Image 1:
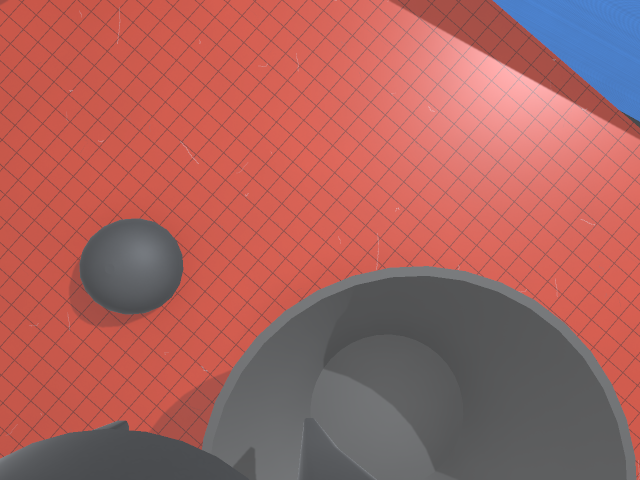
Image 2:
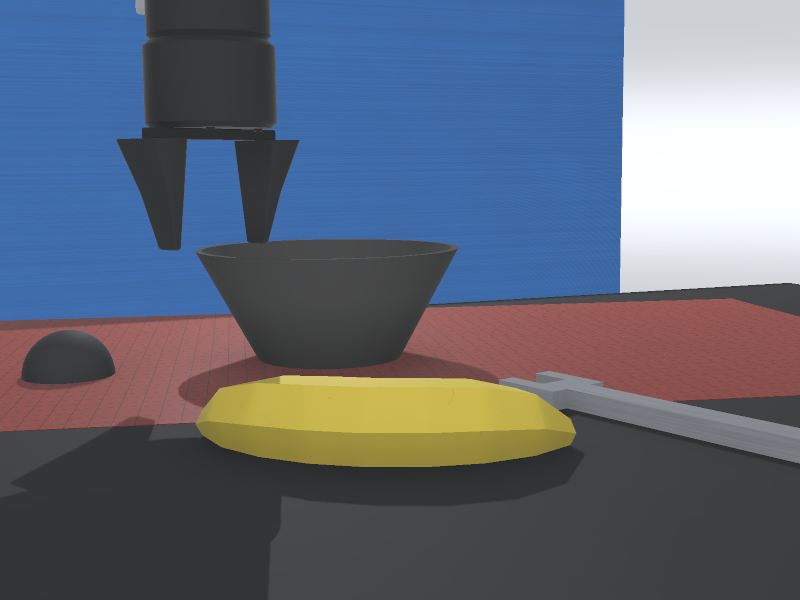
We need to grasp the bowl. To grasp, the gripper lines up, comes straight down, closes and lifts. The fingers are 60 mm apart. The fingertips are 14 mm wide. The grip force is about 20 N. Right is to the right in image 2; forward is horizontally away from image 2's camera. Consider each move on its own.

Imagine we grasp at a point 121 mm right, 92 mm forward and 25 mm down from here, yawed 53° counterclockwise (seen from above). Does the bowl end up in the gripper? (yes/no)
no

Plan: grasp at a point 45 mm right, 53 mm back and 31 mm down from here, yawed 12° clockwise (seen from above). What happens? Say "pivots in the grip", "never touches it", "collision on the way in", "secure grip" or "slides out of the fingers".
collision on the way in

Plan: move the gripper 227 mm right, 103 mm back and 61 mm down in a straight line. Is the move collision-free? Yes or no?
No

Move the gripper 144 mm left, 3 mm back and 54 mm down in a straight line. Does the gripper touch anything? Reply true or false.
true
